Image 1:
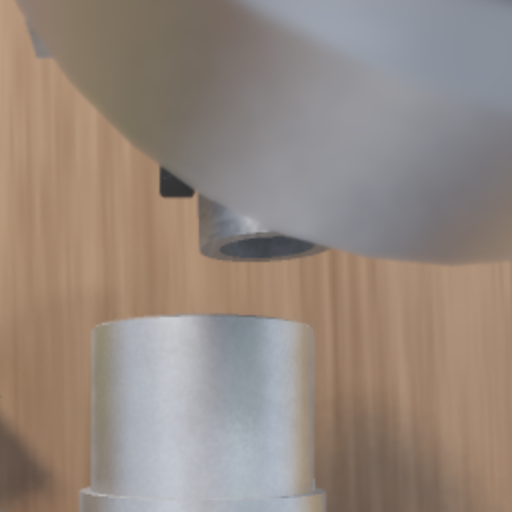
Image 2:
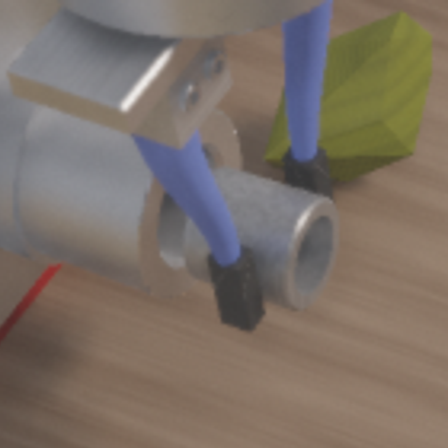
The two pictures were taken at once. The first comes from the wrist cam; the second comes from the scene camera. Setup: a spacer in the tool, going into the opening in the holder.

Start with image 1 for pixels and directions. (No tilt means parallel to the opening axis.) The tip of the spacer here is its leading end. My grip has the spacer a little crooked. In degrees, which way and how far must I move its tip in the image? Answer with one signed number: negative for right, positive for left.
1.6°
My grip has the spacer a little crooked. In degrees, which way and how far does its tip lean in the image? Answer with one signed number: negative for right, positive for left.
-1.6°
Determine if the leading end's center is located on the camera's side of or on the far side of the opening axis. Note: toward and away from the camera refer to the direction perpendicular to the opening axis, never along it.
camera's side
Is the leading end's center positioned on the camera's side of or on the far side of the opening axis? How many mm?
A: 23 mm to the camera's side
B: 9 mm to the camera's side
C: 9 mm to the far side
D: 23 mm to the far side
B
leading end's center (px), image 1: (266, 248)
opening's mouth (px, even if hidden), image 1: (201, 330)
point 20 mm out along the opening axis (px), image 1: (201, 220)
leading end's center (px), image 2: (212, 223)
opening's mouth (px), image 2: (192, 206)
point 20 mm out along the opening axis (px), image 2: (276, 236)
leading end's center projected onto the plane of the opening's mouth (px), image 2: (158, 203)
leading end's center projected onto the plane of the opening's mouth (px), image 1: (267, 323)
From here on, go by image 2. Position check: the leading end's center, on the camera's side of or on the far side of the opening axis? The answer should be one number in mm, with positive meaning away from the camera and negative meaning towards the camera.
-14
